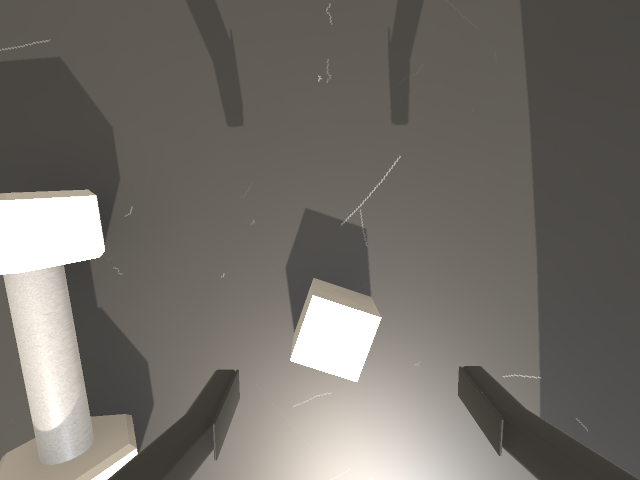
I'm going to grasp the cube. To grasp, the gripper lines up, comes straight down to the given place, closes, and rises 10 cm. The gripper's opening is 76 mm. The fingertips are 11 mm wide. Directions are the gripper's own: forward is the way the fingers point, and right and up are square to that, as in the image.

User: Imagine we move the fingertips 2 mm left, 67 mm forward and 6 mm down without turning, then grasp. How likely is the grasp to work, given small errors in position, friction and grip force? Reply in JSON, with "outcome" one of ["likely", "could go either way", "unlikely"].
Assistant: {"outcome": "likely"}

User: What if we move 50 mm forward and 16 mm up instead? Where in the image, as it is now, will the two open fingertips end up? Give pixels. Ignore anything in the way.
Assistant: (260, 298) and (419, 296)

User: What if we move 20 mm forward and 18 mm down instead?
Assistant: (252, 399) and (439, 396)
